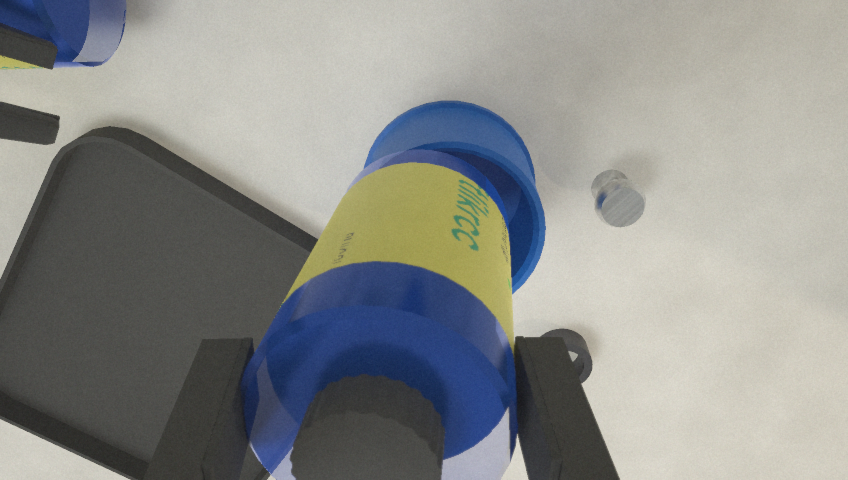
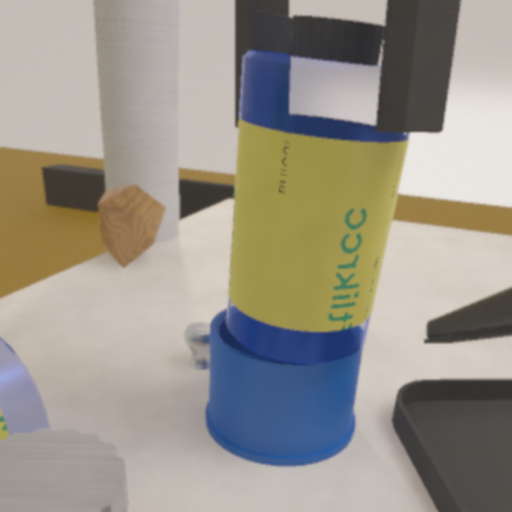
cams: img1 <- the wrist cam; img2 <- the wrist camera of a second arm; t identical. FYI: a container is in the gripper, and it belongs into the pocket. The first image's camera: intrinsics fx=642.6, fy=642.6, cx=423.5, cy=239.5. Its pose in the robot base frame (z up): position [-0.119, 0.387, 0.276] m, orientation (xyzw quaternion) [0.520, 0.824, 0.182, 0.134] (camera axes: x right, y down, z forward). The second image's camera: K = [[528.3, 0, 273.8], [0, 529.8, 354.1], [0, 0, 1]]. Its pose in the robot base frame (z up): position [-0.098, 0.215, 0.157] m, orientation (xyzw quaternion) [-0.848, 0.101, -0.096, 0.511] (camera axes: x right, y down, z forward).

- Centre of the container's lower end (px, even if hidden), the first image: (422, 229)
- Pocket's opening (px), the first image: (448, 234)
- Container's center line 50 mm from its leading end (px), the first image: (406, 297)
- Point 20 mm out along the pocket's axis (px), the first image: (448, 258)
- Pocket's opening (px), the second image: (287, 328)
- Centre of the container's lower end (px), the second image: (296, 329)
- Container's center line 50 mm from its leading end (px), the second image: (310, 222)
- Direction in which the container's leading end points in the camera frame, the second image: [-0.10, 0.86, 0.50]
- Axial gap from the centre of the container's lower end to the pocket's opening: 4.0 mm
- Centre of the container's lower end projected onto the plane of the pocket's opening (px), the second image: (295, 337)
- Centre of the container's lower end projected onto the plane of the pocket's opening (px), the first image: (423, 225)
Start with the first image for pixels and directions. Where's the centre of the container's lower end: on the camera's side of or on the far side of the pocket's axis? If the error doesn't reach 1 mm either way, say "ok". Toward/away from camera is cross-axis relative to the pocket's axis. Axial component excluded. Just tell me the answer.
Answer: Camera's side
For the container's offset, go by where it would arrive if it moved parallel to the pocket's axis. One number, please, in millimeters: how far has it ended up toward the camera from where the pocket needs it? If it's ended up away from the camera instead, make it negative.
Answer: +3.5 mm
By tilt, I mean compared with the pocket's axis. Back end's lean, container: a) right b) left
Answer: b
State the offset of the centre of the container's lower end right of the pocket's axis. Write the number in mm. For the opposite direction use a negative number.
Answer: -9.9
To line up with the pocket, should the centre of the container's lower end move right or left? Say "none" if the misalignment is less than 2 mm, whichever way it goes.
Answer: Right
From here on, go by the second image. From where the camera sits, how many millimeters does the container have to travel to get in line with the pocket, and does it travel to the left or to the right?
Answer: 4.2 mm, to the left
